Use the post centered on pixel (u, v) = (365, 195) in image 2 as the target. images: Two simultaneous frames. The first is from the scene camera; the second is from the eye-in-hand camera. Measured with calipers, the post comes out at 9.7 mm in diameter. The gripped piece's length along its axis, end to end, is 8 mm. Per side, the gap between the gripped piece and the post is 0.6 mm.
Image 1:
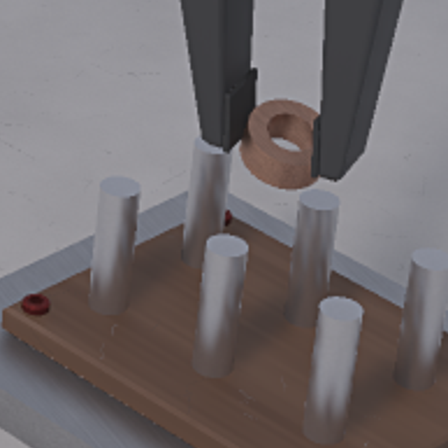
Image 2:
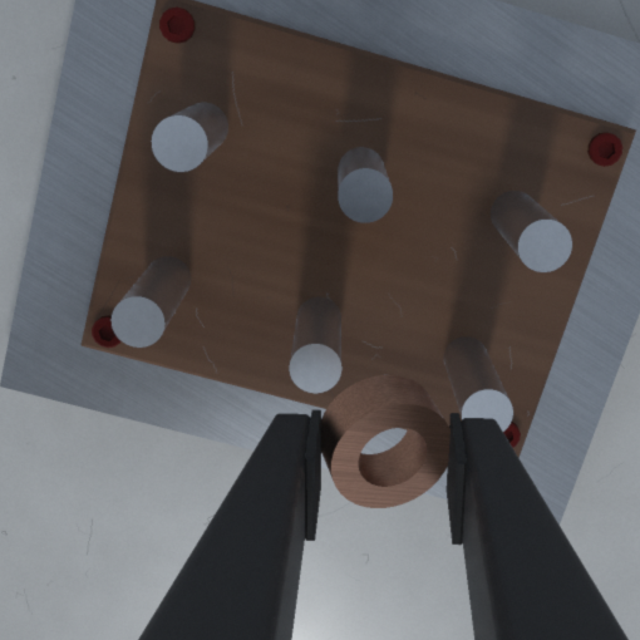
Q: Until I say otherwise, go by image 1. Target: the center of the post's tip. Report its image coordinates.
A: [319, 199]

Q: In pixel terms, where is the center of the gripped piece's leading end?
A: [281, 157]

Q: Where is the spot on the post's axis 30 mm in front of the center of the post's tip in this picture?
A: [335, 86]

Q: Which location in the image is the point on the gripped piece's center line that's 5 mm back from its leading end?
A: [287, 142]

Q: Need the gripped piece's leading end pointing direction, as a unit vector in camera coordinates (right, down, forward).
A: [-0.21, 0.73, 0.65]

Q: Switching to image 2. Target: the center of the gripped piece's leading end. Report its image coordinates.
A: [376, 426]

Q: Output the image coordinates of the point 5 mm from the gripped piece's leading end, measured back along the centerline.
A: [386, 444]

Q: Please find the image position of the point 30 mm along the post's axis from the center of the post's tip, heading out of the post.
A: [370, 229]

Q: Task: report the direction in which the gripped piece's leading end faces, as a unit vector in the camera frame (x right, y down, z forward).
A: [-0.27, -0.46, 0.84]

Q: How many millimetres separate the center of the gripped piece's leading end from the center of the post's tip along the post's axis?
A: 26.5 mm

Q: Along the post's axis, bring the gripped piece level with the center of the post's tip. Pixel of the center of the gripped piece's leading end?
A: [371, 369]

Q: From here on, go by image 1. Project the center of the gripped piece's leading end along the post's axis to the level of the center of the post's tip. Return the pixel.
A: [268, 260]

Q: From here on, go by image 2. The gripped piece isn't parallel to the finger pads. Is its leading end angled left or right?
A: Left

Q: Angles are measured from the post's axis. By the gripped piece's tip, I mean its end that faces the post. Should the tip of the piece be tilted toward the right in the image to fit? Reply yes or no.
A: yes

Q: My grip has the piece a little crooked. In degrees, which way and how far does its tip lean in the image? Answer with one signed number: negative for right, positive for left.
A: 15°

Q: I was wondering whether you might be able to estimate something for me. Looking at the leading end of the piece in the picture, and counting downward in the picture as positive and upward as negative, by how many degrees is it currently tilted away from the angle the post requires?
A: -13°

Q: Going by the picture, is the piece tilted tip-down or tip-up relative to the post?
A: tip-up

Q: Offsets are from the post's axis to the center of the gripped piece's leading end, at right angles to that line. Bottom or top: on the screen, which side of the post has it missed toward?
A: bottom

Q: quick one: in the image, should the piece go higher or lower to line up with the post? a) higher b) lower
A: a
